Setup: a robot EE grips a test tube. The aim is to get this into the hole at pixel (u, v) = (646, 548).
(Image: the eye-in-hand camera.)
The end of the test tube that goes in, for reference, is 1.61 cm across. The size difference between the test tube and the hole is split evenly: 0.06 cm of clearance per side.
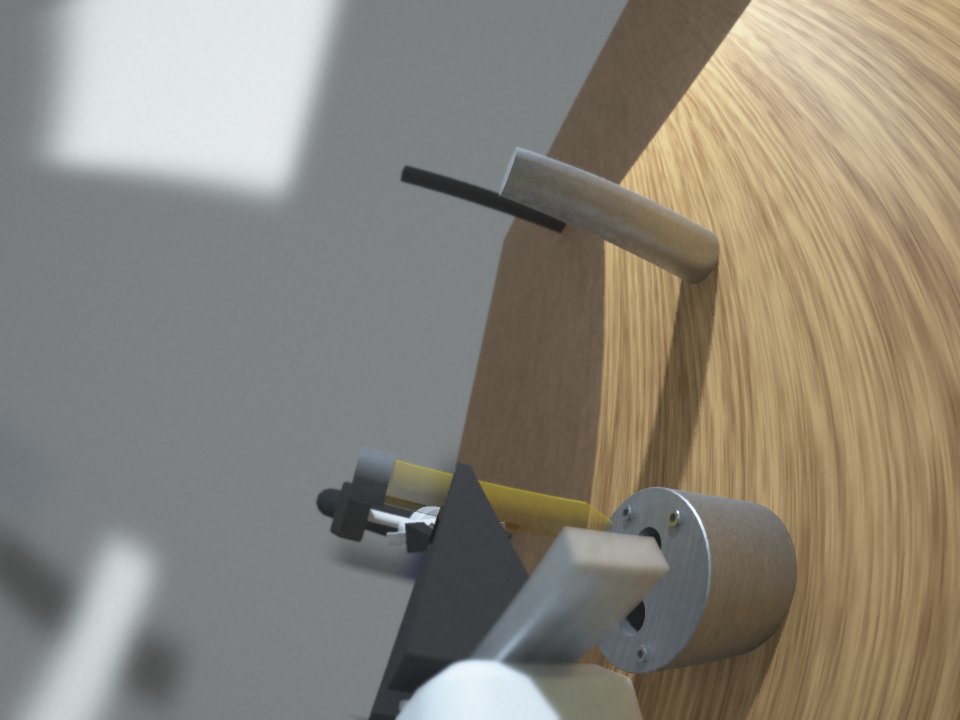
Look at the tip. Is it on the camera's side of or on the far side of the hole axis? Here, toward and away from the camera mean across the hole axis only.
far side

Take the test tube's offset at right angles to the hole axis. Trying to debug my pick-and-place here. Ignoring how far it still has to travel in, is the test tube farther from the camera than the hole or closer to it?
Farther

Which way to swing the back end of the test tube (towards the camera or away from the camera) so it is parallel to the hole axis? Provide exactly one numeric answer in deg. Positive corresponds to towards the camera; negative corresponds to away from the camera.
0

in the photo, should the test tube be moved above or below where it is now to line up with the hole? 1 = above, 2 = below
2

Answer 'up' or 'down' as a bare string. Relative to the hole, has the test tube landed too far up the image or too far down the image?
up
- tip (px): [610, 526]
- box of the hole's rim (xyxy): [633, 526, 661, 570]
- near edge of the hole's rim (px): [660, 550]
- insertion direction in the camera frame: [0.95, 0.28, 0.15]
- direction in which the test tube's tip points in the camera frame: [0.95, 0.28, 0.15]
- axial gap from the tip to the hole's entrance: 8.7 mm
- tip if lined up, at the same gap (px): [629, 547]
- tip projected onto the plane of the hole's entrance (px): [627, 528]
